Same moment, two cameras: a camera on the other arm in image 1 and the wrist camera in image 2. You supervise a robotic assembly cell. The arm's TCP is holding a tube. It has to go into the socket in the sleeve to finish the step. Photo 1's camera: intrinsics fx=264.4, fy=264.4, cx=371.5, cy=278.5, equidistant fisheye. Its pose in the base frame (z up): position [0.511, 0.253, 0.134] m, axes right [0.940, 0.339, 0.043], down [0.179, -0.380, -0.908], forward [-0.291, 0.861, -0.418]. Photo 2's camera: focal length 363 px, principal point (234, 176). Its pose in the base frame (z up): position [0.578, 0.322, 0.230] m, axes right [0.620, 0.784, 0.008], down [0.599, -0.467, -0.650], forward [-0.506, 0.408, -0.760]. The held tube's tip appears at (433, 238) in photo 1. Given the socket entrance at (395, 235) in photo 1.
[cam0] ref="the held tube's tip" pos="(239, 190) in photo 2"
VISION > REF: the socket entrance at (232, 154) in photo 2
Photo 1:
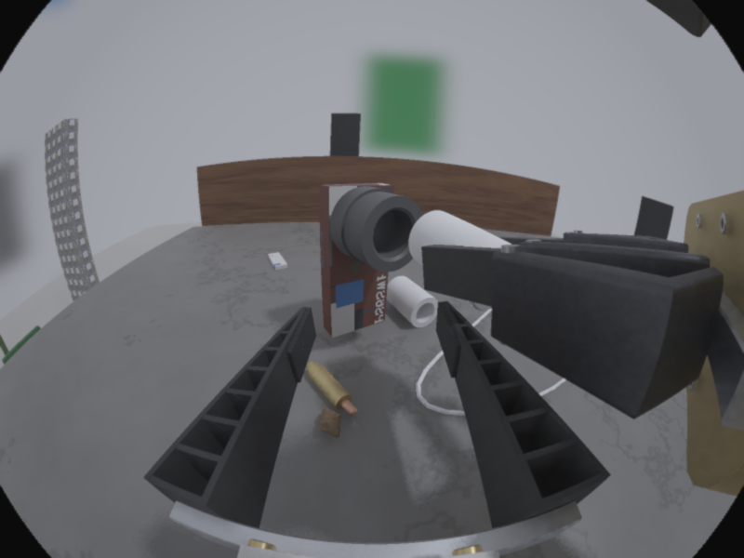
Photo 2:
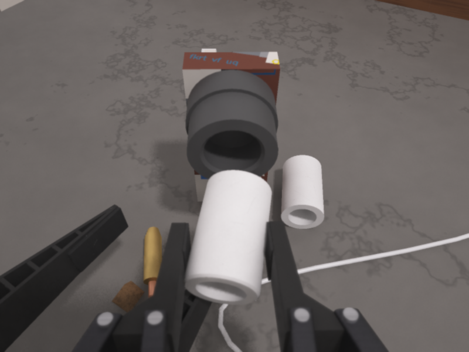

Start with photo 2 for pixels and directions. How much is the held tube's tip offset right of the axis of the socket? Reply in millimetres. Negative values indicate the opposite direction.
2.7
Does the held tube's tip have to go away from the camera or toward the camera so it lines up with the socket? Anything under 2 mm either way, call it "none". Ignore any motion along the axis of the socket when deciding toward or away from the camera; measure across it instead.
away
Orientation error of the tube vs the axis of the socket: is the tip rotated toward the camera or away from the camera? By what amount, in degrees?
toward, 3 degrees
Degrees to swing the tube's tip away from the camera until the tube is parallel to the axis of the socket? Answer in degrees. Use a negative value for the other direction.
3
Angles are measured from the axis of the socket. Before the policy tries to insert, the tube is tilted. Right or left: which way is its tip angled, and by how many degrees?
Right, 10 degrees
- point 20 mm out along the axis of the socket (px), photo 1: (417, 244)
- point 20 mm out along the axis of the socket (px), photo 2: (233, 183)
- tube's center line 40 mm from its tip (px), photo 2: (224, 272)
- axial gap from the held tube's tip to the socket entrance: 28.5 mm
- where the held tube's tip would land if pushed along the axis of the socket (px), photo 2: (237, 146)
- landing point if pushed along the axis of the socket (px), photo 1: (399, 225)
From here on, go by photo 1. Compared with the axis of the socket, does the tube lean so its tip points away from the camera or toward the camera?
away
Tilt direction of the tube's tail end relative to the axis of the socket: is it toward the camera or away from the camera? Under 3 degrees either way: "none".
toward
